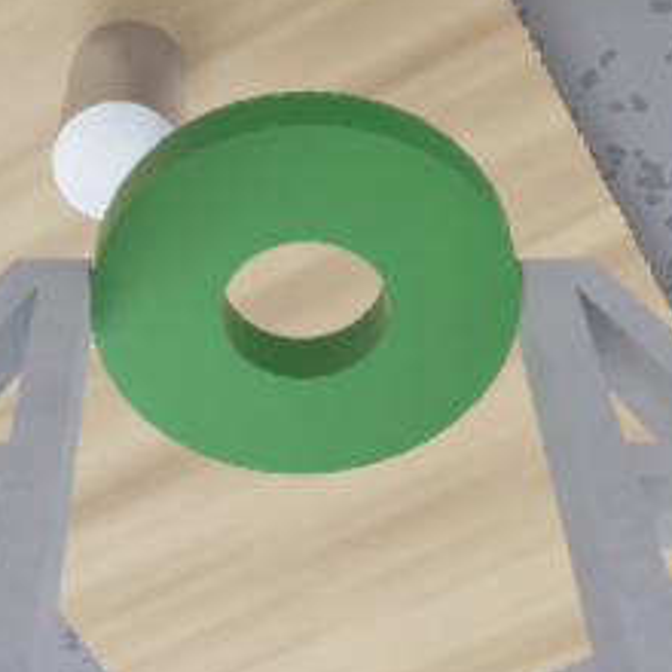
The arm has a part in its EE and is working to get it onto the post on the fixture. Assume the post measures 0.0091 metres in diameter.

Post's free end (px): [119, 163]
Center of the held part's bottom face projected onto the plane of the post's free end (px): [292, 162]
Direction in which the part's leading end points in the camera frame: [0.00, -0.58, 0.81]
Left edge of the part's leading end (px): [94, 269]

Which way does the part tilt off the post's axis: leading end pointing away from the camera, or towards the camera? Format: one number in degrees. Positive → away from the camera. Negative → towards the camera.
-7

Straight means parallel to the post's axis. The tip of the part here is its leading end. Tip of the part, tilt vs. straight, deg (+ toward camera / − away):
7°
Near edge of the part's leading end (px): [311, 88]

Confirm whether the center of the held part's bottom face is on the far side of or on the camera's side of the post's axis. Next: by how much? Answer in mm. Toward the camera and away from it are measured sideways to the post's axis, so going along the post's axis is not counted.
0.2 mm to the camera's side

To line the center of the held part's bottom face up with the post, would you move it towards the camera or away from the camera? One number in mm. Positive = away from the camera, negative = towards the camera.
0.2
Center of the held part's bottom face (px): [302, 272]
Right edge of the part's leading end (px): [511, 274]

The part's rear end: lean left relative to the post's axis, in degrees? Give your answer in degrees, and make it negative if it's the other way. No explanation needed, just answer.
0
